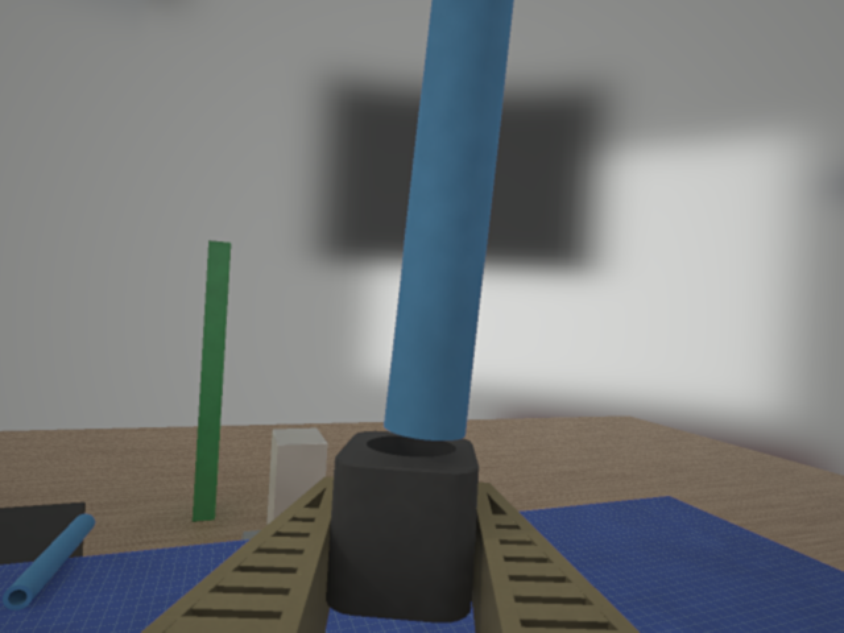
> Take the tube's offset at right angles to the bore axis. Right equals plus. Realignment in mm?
-3 mm
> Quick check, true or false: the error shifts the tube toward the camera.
True
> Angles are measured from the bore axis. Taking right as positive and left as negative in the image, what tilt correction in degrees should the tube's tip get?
3°
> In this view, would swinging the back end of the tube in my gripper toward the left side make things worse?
No
